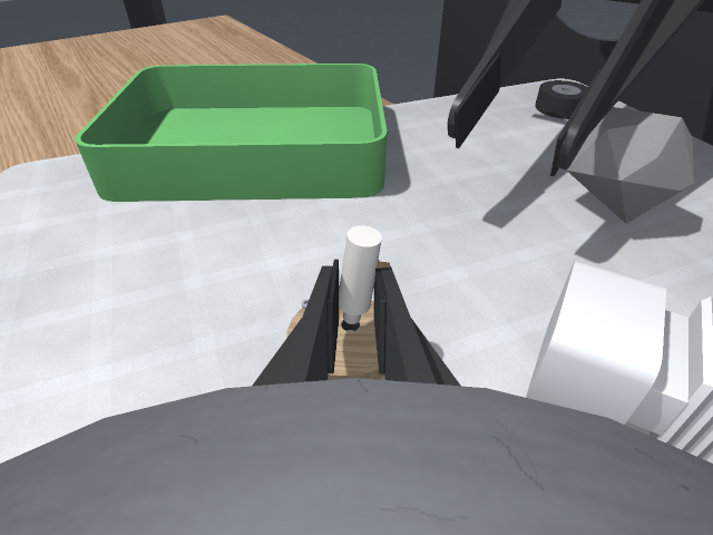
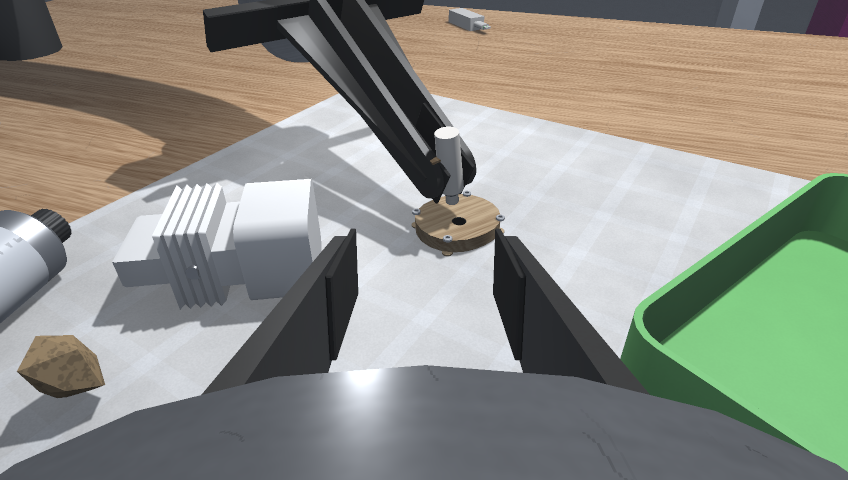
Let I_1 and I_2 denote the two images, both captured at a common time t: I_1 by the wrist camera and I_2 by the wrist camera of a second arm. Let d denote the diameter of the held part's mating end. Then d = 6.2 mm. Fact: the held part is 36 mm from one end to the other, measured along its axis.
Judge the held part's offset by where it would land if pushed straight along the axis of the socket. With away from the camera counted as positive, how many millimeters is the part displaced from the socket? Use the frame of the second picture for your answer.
3 mm
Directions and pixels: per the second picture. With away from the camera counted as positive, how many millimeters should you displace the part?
-3 mm
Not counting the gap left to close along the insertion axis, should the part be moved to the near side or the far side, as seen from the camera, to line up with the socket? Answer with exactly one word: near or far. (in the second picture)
near
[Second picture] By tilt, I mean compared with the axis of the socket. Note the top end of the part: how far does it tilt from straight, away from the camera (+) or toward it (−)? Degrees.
-4°
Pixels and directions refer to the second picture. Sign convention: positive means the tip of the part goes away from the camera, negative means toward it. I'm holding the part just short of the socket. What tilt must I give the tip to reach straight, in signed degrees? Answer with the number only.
-4
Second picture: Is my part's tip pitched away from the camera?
Yes.
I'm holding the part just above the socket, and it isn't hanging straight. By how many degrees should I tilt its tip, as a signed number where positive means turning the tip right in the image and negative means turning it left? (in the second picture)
-5°
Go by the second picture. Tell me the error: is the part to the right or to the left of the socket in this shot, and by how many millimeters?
To the left, 3 millimeters
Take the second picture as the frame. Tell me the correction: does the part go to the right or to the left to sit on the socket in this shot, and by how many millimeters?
To the right, 3 millimeters
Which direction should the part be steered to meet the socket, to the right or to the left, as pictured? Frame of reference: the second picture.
It should be steered to the right.
